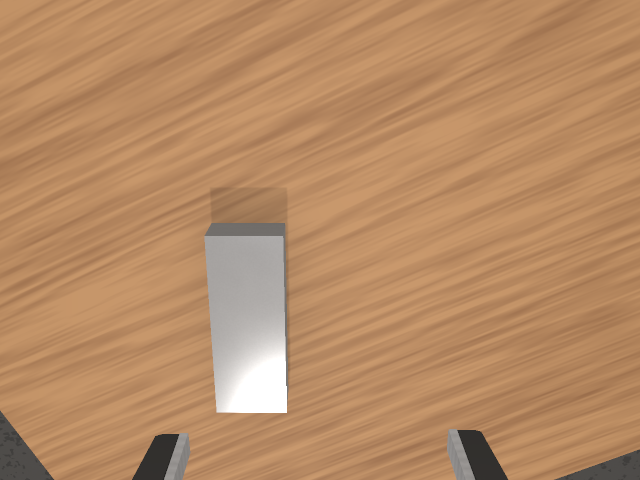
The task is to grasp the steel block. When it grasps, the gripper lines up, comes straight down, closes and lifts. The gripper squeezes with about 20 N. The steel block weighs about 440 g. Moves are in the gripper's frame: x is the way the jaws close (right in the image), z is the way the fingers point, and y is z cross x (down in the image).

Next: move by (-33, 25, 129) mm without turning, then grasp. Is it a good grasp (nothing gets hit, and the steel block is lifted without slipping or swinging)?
Yes

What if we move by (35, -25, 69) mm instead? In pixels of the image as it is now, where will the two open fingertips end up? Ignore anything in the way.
(331, 243) and (511, 241)
